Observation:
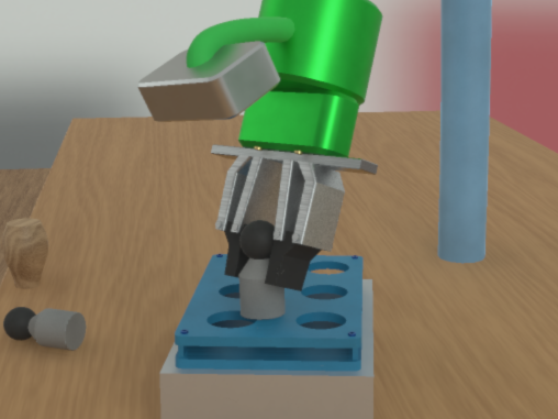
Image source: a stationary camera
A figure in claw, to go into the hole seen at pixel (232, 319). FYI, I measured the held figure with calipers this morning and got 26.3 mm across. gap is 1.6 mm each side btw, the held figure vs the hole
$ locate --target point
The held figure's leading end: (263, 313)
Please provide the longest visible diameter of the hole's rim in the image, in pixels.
51
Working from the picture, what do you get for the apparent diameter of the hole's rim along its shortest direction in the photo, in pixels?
17
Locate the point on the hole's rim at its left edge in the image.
(206, 319)
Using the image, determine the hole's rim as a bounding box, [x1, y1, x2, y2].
[206, 310, 257, 328]
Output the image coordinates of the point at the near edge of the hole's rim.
(231, 328)
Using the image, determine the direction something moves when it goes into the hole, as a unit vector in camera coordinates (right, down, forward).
[-0.01, 0.97, 0.23]
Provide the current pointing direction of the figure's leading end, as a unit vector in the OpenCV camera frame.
[0.03, 0.99, 0.17]
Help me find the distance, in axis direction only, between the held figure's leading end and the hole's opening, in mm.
1.1
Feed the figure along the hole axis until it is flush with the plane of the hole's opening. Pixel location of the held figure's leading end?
(263, 315)
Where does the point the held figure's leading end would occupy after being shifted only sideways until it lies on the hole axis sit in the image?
(232, 317)
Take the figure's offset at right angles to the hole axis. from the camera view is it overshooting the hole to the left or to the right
to the right
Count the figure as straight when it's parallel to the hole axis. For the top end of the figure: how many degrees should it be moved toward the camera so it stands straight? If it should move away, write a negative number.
+4°
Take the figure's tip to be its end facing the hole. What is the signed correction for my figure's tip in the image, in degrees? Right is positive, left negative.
-2°
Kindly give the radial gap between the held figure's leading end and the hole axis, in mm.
18.9
